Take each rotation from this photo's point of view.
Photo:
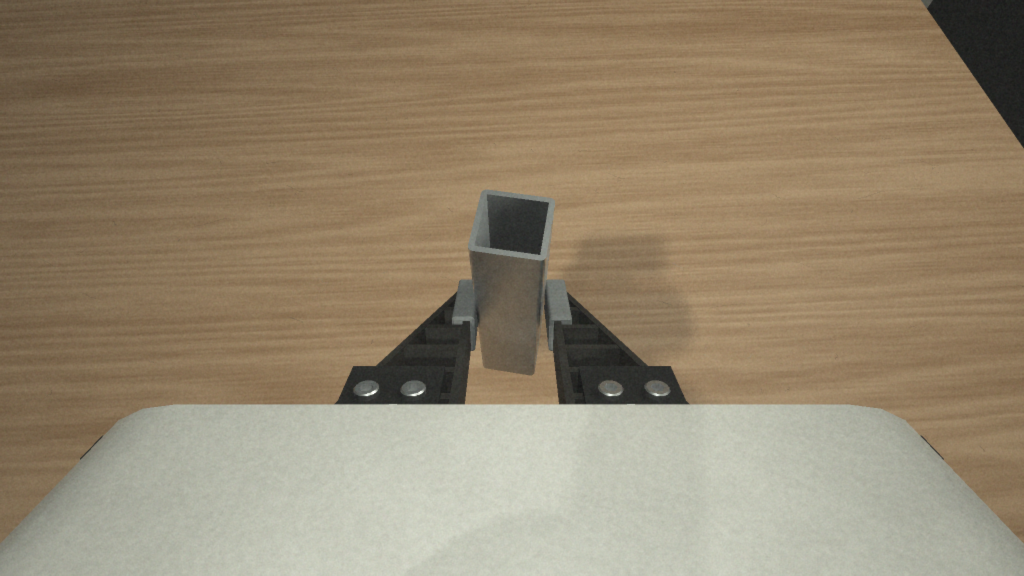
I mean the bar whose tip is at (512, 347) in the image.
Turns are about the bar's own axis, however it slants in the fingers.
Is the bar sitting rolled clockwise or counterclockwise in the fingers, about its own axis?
Clockwise
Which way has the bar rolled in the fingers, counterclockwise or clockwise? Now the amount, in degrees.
Clockwise, 10°
